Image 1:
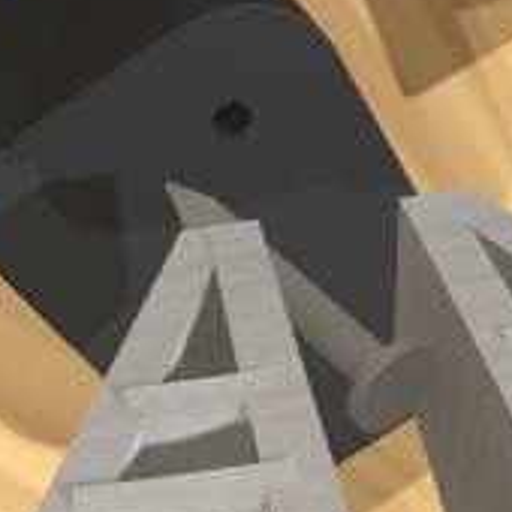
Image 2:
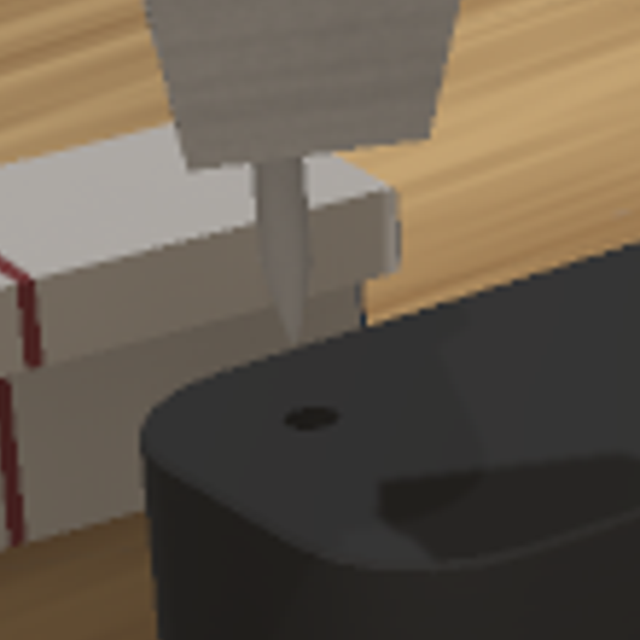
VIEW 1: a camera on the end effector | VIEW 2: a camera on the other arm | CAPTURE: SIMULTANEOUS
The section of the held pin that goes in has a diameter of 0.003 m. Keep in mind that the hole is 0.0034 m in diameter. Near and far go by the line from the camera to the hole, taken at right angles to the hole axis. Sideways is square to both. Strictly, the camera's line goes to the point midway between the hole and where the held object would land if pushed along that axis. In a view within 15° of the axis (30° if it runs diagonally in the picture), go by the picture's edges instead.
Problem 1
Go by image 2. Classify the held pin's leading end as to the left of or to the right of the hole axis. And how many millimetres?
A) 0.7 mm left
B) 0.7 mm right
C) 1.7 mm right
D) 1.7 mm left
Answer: A
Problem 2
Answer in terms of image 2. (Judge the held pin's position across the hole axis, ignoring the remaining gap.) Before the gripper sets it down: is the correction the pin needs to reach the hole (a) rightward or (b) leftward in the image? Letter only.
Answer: a
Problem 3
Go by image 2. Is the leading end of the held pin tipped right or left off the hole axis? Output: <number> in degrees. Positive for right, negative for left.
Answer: +1
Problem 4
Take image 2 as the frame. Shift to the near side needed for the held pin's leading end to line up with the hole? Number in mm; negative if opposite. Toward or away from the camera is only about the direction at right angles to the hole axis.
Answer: -8.0
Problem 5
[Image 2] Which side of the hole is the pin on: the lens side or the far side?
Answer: the lens side
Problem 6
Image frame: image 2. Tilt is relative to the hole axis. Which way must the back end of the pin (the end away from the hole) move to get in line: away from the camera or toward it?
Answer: Toward it
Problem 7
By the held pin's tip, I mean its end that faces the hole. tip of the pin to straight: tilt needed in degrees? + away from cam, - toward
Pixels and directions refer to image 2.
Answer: +16°
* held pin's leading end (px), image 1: (167, 184)
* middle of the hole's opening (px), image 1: (231, 119)
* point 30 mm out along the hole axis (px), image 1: (384, 363)
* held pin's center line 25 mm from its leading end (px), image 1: (387, 380)
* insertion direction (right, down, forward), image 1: [-0.31, -0.50, 0.81]
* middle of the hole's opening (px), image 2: (311, 418)
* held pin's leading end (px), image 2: (293, 342)
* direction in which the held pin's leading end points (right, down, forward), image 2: [0.10, 0.99, 0.13]
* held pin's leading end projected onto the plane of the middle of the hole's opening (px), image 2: (304, 472)
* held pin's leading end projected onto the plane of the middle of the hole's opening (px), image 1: (138, 126)
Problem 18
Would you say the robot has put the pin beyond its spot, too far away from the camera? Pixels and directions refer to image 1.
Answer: No
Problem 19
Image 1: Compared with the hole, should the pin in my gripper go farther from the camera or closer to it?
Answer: It should go farther from the camera.
